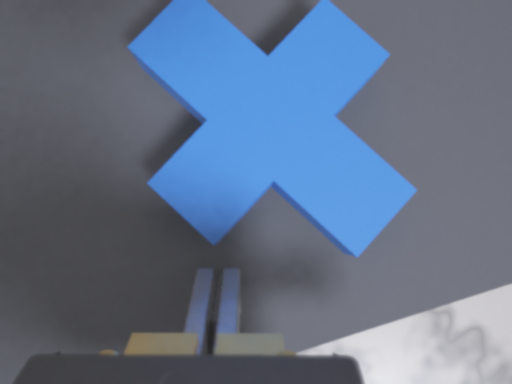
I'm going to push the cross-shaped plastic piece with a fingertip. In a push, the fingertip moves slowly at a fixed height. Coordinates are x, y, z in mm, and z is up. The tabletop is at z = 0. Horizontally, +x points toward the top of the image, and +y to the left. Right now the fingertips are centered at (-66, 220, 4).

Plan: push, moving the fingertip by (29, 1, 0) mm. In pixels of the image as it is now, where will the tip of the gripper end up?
(216, 199)

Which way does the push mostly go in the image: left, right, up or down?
up

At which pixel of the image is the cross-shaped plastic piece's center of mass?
(269, 124)

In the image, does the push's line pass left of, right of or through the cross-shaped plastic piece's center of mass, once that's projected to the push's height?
Left of it

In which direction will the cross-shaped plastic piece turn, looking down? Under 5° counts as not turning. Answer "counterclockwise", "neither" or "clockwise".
clockwise
